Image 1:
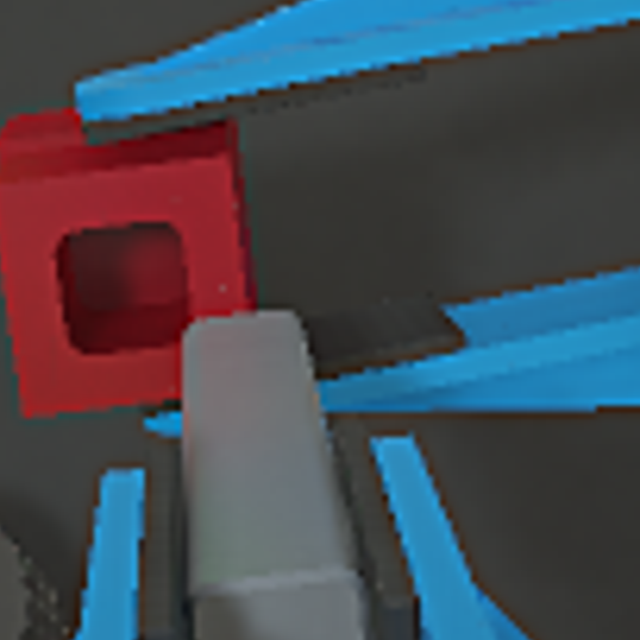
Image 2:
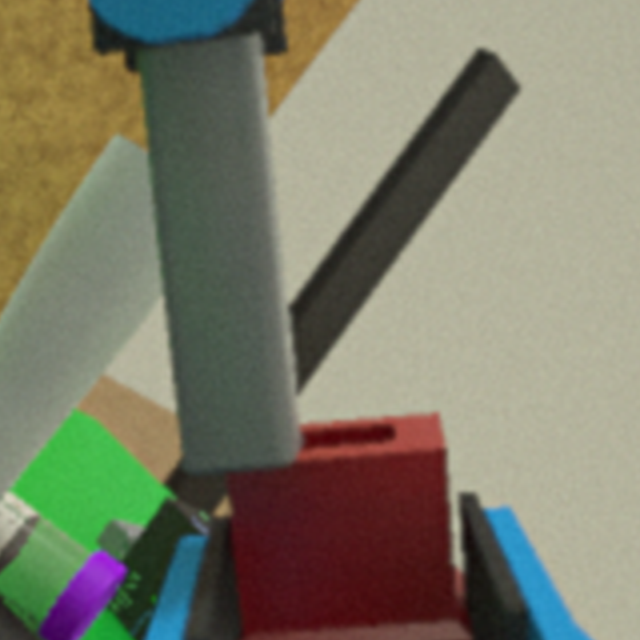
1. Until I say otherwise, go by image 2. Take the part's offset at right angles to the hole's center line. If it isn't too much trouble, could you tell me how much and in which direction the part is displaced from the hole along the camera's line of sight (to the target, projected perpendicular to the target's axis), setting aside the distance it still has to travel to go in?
10.9 mm toward the camera
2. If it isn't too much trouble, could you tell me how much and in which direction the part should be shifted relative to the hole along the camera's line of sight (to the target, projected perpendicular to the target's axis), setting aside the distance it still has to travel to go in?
10.9 mm away from the camera
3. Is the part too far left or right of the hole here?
left
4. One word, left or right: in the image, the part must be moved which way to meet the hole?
right
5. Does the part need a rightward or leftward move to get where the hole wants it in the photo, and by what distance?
Rightward, 11.9 mm
